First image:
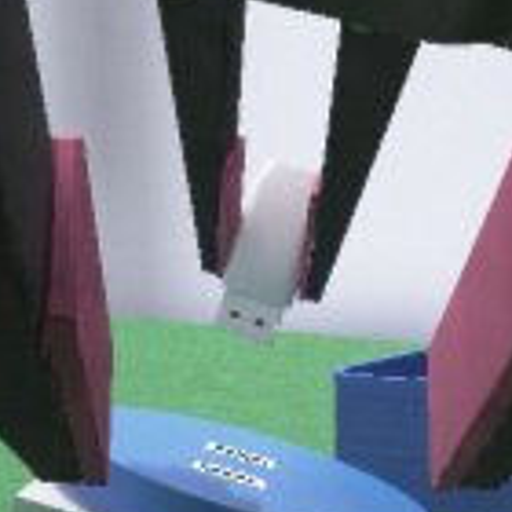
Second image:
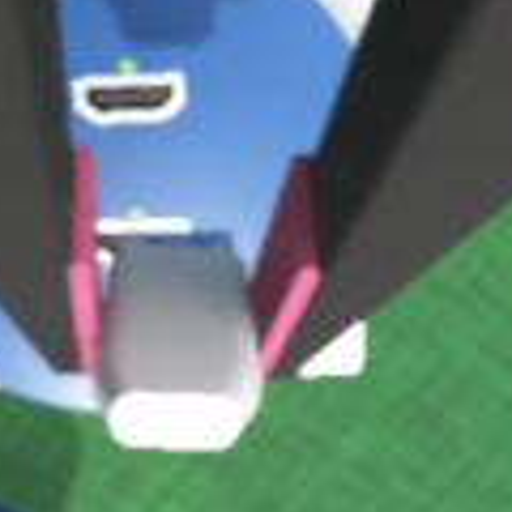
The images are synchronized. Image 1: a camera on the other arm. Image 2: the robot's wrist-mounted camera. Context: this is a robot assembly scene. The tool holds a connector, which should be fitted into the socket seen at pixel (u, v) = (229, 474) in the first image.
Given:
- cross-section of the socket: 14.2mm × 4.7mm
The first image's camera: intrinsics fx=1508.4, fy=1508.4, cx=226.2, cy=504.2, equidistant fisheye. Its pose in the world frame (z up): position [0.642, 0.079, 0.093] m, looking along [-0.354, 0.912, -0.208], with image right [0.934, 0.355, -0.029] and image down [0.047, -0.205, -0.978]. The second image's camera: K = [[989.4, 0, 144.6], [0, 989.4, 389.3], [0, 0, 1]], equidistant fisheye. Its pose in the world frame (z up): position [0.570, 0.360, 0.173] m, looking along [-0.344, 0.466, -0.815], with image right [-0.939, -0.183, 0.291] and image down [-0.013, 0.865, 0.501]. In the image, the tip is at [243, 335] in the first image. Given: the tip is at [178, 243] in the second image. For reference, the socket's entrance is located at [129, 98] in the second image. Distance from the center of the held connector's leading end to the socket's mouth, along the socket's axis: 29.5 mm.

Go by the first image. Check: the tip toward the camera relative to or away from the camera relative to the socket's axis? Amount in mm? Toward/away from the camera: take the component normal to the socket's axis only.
away, 12.3 mm
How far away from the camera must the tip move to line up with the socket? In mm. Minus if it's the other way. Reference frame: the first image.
-12.3
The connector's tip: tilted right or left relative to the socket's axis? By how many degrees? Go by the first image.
left, 2°
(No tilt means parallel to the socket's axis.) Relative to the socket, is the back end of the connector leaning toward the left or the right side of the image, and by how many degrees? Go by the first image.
Toward the right side, 2 degrees
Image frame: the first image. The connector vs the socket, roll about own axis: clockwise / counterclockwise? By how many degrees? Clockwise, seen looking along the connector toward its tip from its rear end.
clockwise, 4°
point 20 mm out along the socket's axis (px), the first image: [253, 389]
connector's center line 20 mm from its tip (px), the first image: [269, 252]
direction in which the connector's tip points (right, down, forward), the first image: [-0.30, 0.93, 0.22]
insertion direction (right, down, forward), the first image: [-0.27, 0.93, 0.23]
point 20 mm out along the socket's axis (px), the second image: [126, 138]
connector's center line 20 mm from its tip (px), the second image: [176, 318]
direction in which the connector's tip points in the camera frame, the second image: [0.04, -0.55, 0.83]
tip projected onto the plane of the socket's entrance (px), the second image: [174, 168]
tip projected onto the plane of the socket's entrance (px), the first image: [208, 456]
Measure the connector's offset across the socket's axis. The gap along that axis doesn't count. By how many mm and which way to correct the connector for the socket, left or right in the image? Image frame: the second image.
7.1 mm left
